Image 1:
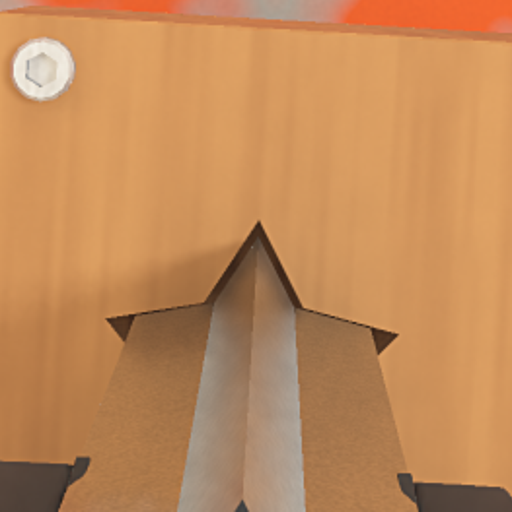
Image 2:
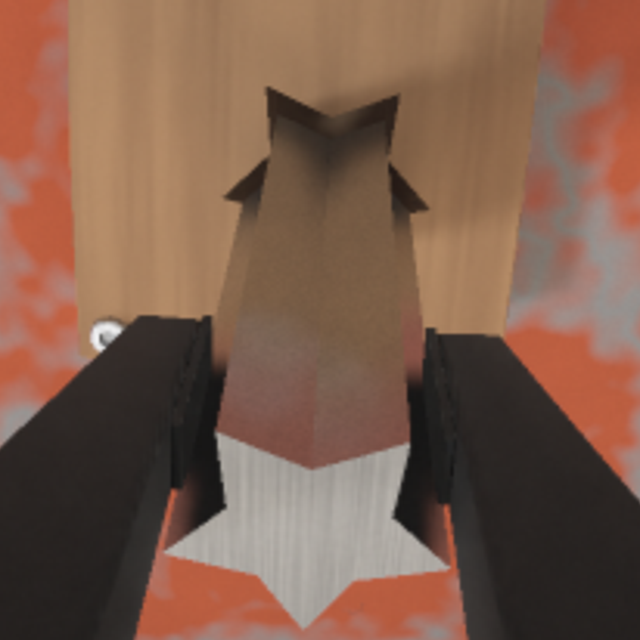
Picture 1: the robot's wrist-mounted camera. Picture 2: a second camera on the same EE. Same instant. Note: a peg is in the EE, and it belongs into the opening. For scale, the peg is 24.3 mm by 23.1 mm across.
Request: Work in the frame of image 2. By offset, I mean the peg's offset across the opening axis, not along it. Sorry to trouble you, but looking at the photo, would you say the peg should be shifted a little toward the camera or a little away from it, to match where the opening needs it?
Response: toward
